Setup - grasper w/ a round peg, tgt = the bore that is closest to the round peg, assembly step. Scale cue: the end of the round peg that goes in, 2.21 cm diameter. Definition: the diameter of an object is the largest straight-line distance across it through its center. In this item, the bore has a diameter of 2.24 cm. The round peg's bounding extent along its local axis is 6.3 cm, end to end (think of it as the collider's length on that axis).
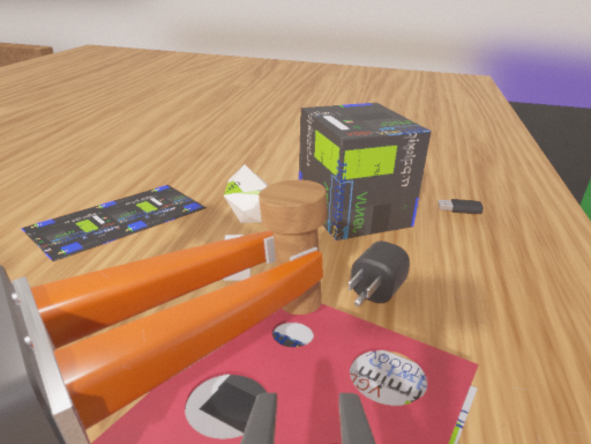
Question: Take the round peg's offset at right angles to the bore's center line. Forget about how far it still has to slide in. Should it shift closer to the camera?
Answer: Yes
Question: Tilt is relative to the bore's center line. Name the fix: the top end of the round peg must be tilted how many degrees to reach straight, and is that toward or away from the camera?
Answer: 2 degrees toward the camera
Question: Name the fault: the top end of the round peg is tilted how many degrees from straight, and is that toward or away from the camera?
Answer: 2 degrees away from the camera
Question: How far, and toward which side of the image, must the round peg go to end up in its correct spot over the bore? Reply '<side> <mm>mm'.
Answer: left 3.9mm
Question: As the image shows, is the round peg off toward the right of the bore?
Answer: Yes
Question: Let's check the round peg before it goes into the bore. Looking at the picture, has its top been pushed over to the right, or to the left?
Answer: Left
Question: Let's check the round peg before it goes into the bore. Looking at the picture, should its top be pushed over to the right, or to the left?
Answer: Right
